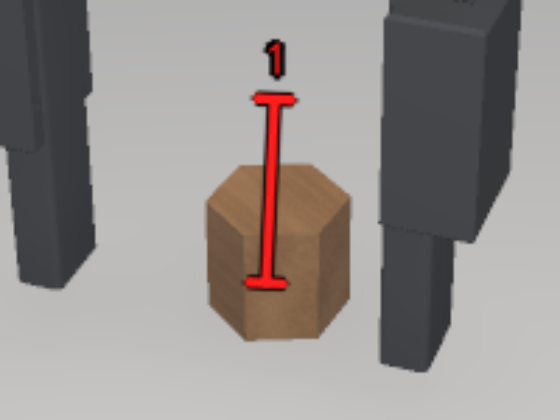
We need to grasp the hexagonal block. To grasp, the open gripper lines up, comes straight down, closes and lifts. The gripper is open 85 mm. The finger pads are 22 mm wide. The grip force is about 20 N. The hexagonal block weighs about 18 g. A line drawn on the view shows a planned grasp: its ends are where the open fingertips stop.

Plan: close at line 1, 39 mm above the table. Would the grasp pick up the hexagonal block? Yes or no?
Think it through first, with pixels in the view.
Open fingertips: [274, 99] and [266, 283]
Way in: clear.
Between the pads: nothing. They close 6 mm short of it.
Answer: No
